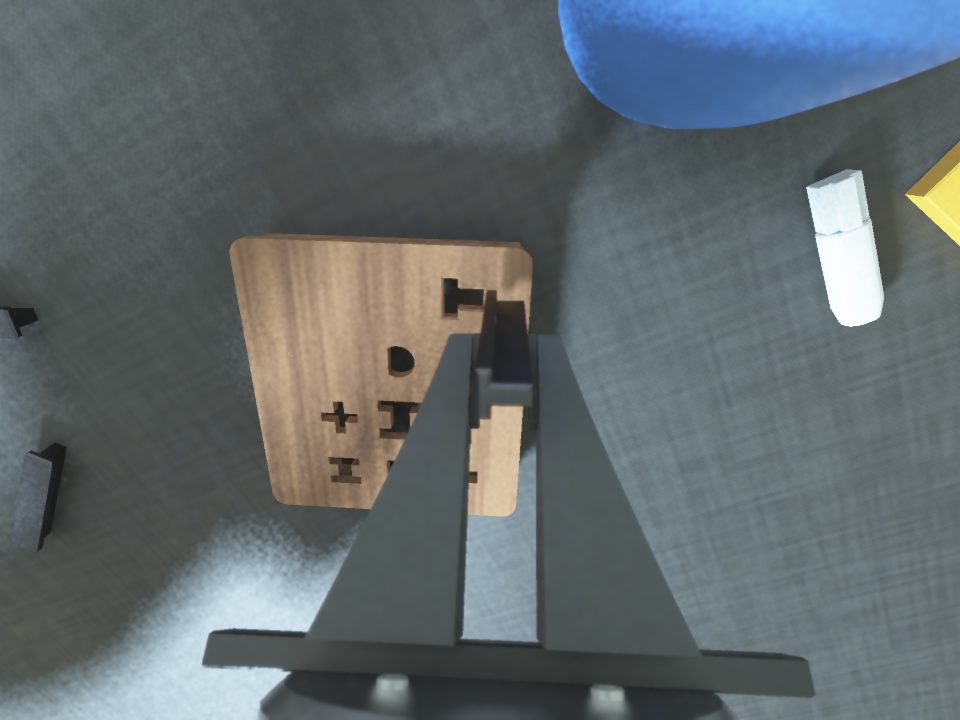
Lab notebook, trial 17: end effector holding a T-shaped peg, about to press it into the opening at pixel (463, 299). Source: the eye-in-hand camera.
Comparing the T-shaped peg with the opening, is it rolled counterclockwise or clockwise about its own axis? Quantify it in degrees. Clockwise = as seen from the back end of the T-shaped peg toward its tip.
Counterclockwise, 2°
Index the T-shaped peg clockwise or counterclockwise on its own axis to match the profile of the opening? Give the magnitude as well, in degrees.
Clockwise, 2°
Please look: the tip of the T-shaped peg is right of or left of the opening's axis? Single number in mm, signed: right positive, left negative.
12.8
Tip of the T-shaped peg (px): (505, 307)
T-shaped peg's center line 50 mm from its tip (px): (504, 384)
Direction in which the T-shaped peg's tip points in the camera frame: [0.05, -0.41, 0.91]
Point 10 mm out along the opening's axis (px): (460, 309)
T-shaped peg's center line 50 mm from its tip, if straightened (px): (504, 384)
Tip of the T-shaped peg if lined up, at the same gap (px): (461, 305)
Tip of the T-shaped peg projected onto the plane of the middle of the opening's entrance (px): (505, 301)
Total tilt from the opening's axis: 0°
